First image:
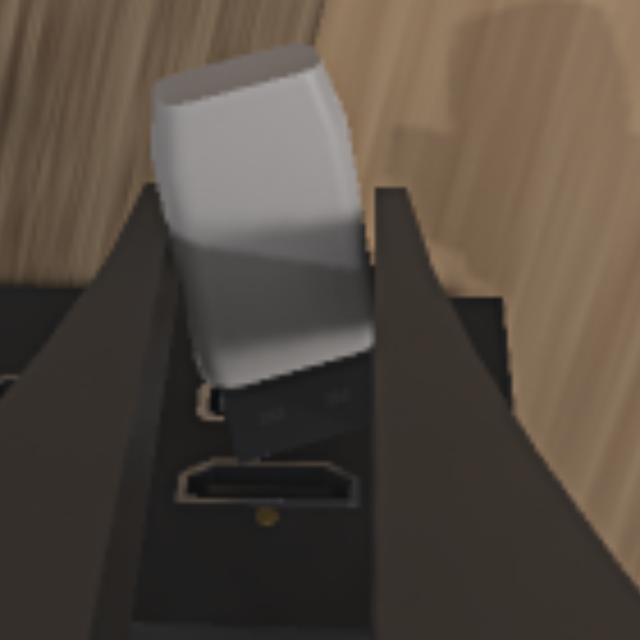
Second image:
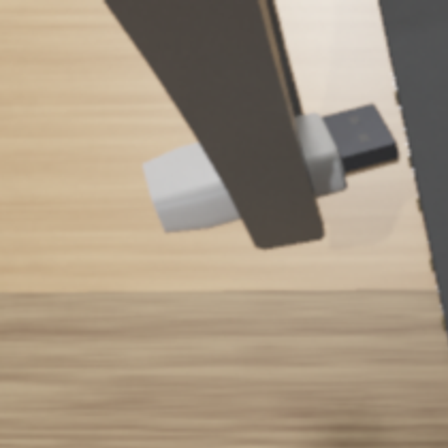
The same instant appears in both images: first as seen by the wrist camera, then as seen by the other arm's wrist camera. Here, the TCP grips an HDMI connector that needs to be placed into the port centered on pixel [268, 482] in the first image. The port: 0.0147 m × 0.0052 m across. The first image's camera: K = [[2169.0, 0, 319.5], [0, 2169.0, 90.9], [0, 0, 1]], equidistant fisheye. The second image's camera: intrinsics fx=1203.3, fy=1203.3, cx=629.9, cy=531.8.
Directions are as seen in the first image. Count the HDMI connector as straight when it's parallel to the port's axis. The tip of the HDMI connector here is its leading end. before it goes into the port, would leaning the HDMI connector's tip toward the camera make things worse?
no
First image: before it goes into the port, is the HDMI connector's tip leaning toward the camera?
no
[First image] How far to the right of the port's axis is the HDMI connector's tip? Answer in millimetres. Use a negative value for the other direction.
+3
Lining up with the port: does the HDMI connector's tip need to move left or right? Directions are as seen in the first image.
Left
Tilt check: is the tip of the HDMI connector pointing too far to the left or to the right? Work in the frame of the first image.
right
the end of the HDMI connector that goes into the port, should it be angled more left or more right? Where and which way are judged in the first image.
left
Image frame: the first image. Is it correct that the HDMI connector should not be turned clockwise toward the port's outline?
No
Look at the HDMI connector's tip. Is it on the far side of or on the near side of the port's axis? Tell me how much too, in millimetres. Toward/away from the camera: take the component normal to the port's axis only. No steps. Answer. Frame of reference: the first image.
5 mm to the far side
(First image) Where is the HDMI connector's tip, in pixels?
[305, 431]
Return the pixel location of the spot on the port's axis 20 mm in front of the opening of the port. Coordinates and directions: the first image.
[268, 291]
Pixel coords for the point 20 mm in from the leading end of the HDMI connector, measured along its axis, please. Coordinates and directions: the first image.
[269, 245]
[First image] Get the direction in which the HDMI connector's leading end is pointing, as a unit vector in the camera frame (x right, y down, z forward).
[0.15, 0.88, 0.44]
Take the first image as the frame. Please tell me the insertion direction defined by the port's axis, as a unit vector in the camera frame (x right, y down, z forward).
[-0.01, 0.91, 0.42]
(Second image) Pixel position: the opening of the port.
[403, 125]
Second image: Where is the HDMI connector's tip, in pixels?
[388, 135]
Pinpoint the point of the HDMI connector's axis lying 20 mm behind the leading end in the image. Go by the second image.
[263, 168]
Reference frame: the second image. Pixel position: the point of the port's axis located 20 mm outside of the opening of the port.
[271, 146]
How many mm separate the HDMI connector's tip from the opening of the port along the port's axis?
2 mm
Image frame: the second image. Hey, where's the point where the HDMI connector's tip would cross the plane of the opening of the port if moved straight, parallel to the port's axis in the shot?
[404, 132]
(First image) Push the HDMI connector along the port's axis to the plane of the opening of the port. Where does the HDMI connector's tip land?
[305, 454]
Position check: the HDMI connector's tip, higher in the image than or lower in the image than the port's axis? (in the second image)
Lower
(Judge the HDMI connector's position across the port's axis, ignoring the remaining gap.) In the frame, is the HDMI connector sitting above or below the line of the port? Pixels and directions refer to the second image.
Below
